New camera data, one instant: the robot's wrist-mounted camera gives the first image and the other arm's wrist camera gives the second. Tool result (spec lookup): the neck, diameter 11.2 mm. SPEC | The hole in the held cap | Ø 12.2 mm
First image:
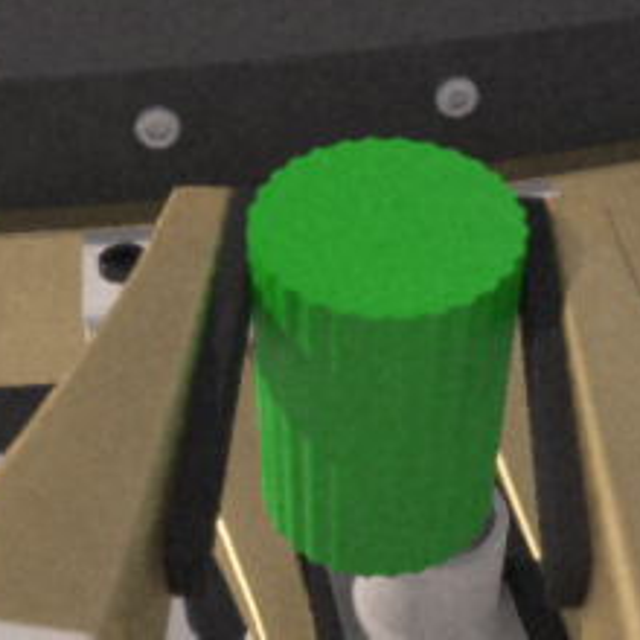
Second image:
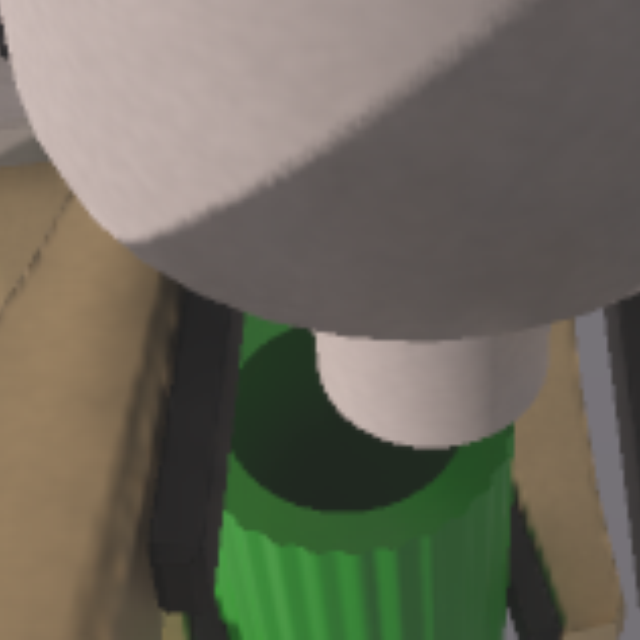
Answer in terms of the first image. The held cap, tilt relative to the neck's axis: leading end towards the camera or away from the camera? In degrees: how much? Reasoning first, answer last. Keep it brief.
If it were straight, the held cap would be seen about 40° from end-on
It's seen about 37° from end-on
Its tail end leans 40 - 37 = 3° towards the camera, so its leading end points away from the camera
Final answer: Away, 3°
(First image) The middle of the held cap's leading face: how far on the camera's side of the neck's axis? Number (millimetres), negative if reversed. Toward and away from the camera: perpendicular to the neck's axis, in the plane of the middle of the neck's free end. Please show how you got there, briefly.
Leading end at (377, 486), neck at (435, 514)
Gap along the axis ≈ 4.0 mm
Pushed straight on, it lands at (376, 518)
Its miss has a component of 6.9 px towards the camera
Scale that way ≈ 9.69 px/mm
Offset = 6.9 / 9.69 = 0.7 mm
Final answer: 0.7
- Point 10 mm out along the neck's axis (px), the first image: (442, 431)
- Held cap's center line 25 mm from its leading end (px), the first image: (386, 249)
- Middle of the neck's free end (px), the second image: (433, 358)
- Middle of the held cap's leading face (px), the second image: (344, 411)
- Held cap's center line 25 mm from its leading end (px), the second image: (364, 613)
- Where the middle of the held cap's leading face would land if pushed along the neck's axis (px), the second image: (340, 366)
